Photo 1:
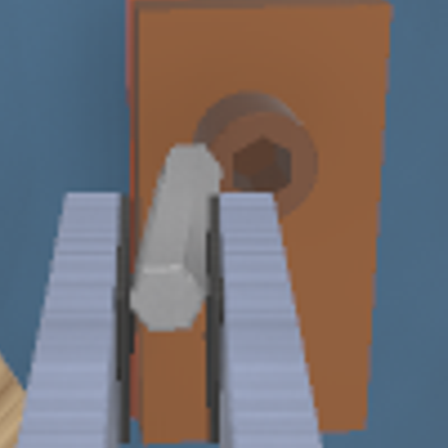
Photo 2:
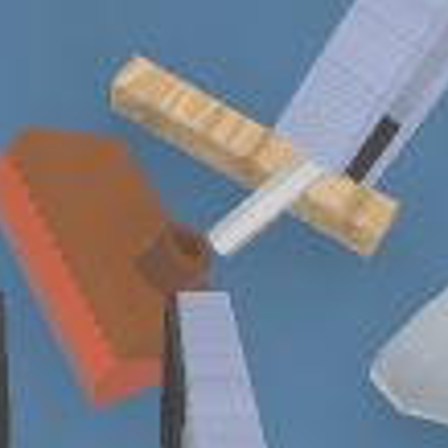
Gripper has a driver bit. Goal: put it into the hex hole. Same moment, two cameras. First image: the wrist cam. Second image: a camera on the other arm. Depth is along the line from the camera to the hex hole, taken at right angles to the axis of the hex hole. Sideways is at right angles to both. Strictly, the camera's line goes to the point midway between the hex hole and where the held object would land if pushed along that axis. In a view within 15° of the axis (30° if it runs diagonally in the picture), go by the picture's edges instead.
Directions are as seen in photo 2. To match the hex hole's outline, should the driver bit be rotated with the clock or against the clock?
against
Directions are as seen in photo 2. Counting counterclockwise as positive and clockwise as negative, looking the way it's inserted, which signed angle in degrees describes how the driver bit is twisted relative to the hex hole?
-23°
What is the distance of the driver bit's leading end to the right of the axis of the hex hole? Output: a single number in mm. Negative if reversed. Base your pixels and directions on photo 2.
5
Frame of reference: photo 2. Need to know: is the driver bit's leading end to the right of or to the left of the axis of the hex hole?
right
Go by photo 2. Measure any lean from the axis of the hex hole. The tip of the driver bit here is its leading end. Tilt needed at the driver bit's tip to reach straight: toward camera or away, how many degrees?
Away, 10°
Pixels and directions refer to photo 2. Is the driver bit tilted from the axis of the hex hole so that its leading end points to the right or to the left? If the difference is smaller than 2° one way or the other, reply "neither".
left
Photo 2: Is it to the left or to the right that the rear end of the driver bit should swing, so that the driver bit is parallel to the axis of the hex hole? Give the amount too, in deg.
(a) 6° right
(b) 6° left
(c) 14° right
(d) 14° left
b
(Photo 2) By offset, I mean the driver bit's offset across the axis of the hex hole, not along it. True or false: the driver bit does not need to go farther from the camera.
True
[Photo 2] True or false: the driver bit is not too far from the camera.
False
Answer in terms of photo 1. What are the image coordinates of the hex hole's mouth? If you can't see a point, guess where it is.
[261, 169]
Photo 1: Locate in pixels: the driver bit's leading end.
[190, 170]
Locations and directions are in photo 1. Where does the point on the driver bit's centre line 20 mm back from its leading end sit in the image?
[179, 227]
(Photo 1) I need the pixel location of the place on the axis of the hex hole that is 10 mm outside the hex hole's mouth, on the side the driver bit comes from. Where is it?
[278, 195]
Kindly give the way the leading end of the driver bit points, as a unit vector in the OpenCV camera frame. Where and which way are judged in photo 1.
[0.07, -0.35, 0.93]
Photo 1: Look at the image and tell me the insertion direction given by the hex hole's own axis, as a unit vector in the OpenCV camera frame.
[-0.13, -0.35, 0.93]
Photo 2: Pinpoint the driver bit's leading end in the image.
[216, 245]
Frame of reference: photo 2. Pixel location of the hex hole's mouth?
[188, 245]
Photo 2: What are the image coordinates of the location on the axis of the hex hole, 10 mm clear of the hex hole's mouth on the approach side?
[214, 217]
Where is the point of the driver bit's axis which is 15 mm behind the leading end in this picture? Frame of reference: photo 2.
[264, 206]
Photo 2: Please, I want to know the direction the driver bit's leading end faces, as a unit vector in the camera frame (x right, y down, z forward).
[-0.69, 0.59, 0.43]
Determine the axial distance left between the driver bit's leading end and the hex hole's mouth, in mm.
1
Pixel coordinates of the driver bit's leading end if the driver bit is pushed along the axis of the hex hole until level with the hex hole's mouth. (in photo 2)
[214, 248]
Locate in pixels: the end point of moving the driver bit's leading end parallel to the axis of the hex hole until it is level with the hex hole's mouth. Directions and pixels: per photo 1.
[189, 168]
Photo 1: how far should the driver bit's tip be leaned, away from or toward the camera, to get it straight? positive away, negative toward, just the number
-5°
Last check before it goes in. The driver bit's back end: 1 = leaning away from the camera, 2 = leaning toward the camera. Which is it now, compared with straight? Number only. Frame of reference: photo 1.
2
